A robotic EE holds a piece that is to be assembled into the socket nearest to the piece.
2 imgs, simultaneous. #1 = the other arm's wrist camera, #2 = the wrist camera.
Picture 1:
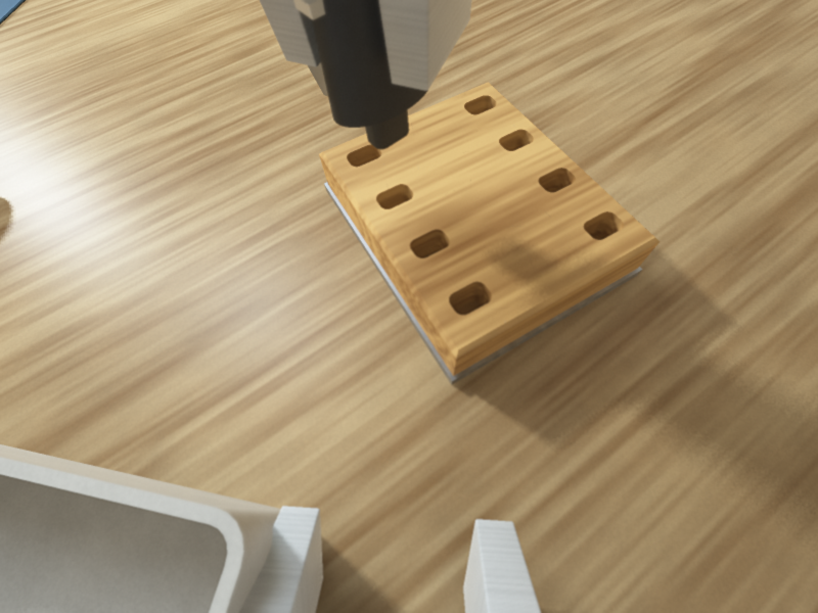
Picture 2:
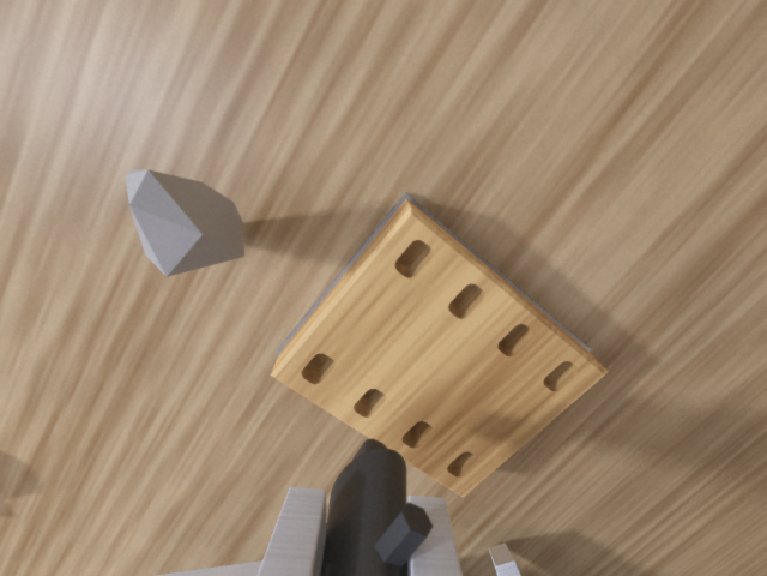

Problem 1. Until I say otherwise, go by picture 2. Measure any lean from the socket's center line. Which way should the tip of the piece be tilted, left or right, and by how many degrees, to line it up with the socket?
Left, 2 degrees
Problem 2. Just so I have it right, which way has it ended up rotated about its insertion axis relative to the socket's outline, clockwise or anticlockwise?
Anticlockwise
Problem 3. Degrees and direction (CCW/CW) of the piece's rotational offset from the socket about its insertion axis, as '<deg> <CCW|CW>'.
10 CCW
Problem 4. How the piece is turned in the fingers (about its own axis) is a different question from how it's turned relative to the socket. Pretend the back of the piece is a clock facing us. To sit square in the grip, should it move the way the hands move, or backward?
It should move backward, 26°.
